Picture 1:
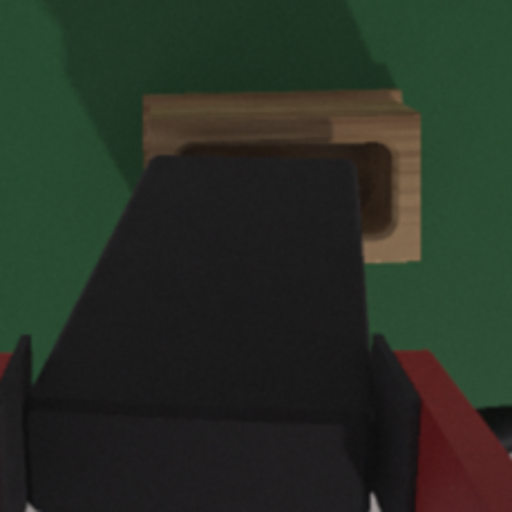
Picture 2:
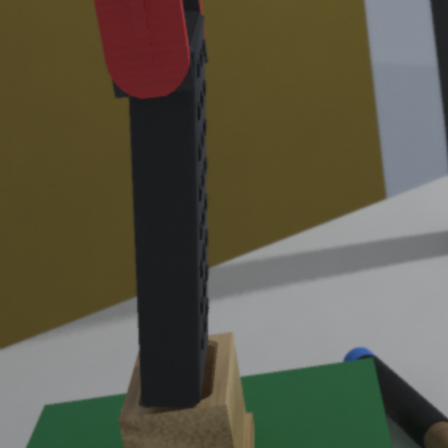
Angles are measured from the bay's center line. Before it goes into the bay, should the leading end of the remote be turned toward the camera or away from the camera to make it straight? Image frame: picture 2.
toward

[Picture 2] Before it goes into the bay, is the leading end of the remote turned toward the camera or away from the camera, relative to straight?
away

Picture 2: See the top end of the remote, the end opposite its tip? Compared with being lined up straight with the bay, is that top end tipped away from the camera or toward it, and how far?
Toward the camera, 8.3 degrees.

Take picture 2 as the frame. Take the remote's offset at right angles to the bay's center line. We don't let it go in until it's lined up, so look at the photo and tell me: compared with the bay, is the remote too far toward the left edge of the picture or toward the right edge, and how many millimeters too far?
Toward the left edge, 1 mm

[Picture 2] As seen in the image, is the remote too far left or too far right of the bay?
Too far left

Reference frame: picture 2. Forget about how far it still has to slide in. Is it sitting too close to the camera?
Yes

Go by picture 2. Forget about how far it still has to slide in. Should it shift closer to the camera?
No

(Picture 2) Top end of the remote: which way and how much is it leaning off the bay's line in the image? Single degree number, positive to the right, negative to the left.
7.2°

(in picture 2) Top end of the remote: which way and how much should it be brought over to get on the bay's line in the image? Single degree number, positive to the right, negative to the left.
-7.2°
